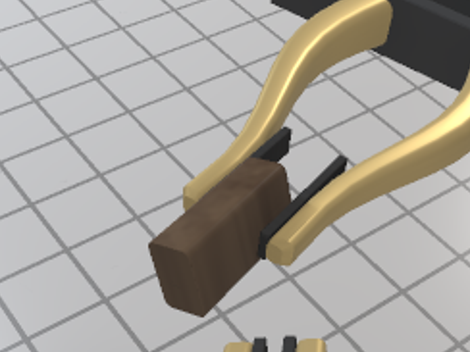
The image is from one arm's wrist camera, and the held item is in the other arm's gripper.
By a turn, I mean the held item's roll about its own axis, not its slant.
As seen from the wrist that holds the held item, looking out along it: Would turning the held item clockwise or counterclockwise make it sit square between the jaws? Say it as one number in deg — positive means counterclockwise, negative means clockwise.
+19

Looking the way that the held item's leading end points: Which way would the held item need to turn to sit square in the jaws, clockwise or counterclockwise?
counterclockwise

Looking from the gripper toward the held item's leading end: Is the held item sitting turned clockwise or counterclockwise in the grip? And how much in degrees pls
clockwise, 19°
